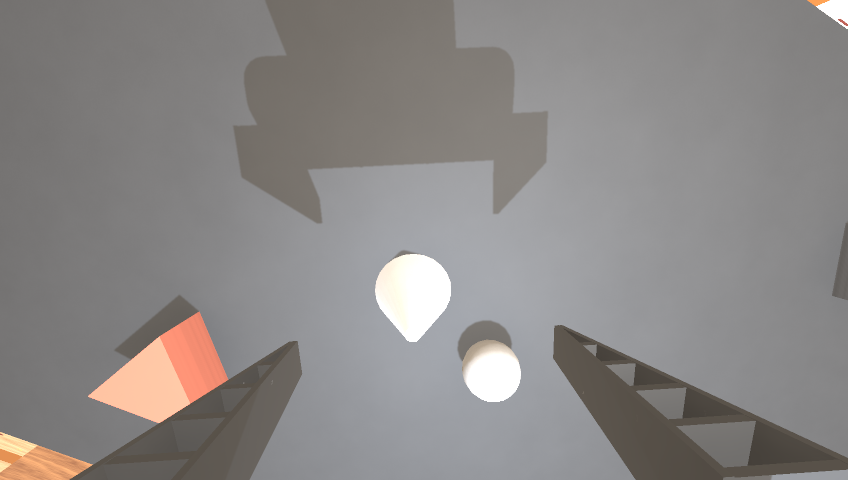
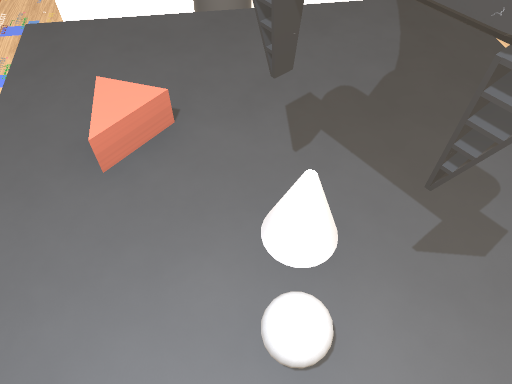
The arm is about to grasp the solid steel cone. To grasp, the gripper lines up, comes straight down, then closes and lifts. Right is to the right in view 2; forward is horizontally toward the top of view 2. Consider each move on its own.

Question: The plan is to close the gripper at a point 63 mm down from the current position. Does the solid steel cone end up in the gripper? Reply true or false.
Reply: false

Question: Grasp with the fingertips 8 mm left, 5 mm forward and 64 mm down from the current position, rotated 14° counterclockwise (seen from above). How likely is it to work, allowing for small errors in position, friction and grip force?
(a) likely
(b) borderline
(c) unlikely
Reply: b

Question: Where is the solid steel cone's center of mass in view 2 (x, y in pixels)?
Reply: [302, 218]

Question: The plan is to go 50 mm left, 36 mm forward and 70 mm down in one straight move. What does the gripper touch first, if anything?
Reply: The solid steel cone

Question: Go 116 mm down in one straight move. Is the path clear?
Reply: No.
